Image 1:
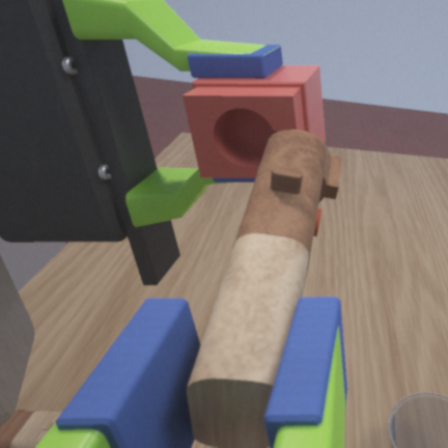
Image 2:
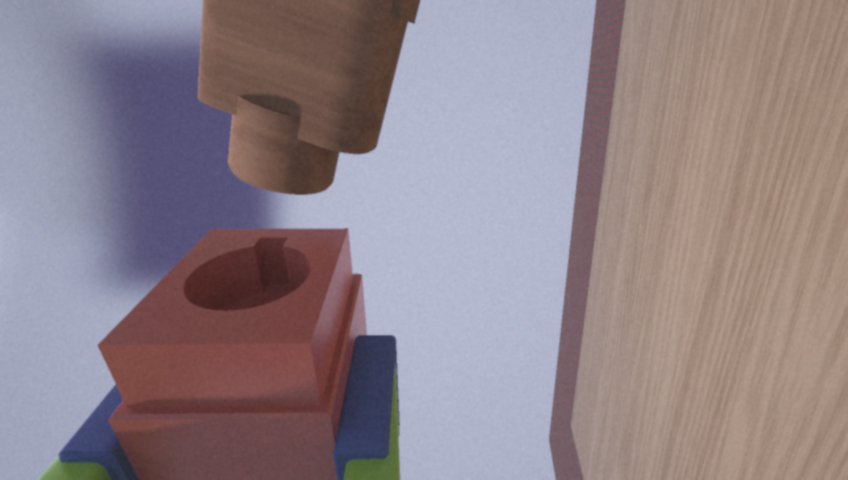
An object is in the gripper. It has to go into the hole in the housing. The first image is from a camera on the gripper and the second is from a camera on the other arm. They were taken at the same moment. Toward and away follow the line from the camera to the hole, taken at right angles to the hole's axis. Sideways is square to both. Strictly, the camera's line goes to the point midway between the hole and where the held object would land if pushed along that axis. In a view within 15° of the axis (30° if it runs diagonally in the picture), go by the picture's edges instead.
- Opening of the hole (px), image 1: (244, 138)
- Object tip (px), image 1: (298, 155)
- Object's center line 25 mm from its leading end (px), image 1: (282, 223)
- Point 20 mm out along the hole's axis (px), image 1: (219, 165)
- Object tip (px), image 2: (282, 173)
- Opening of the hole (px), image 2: (250, 274)
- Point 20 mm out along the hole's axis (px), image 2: (218, 136)
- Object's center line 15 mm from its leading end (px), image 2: (296, 84)
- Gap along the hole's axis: 9.4 mm
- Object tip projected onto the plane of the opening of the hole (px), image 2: (290, 223)
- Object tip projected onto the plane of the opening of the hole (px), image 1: (305, 143)

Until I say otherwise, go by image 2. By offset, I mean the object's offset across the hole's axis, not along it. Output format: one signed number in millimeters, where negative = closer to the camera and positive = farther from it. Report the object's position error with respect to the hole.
15.2

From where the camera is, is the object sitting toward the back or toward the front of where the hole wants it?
back

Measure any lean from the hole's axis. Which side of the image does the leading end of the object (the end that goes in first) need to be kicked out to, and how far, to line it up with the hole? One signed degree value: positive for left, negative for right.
-16°

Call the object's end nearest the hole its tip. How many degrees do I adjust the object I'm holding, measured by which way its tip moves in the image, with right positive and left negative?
16°

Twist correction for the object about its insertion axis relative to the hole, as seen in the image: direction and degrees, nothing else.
counterclockwise 14°

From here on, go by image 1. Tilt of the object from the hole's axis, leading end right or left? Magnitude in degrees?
Left, 1°
